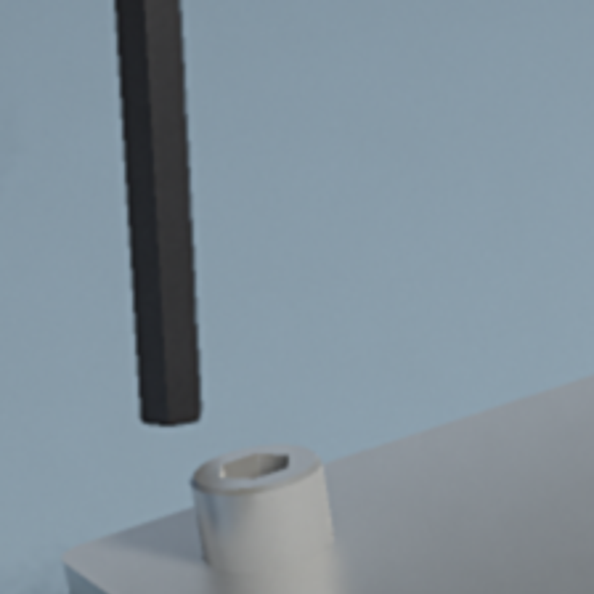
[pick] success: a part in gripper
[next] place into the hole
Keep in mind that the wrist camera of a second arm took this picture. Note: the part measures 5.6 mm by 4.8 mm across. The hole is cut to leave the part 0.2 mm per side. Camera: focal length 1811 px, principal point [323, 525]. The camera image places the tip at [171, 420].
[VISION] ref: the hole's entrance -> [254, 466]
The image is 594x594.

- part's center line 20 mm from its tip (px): [157, 169]
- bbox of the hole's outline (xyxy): [220, 453, 289, 479]
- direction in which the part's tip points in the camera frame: [0.03, 0.95, 0.30]
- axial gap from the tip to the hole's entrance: 2.2 mm
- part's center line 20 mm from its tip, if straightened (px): [126, 174]
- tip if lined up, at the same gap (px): [250, 438]
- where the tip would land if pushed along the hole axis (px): [176, 446]

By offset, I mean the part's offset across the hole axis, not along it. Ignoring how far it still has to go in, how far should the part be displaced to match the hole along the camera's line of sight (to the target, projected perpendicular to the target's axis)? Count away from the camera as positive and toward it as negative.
-8.4 mm

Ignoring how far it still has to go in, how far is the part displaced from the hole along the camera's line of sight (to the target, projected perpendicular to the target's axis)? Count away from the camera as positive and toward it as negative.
+8.4 mm

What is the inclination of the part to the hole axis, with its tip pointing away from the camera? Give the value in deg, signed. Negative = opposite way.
-3

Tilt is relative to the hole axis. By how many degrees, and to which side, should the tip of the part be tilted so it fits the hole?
7° to the right

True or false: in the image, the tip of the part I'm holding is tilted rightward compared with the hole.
False
